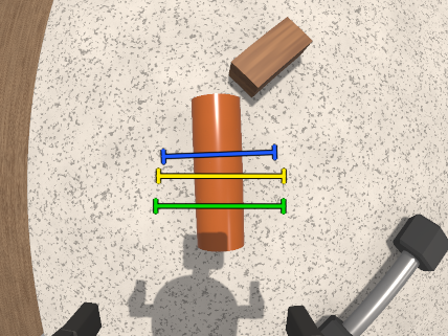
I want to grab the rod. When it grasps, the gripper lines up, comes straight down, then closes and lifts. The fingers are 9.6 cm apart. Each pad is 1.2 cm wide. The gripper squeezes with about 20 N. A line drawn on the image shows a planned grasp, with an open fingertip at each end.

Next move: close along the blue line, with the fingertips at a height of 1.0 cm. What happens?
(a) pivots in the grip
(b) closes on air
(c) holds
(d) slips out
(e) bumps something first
c
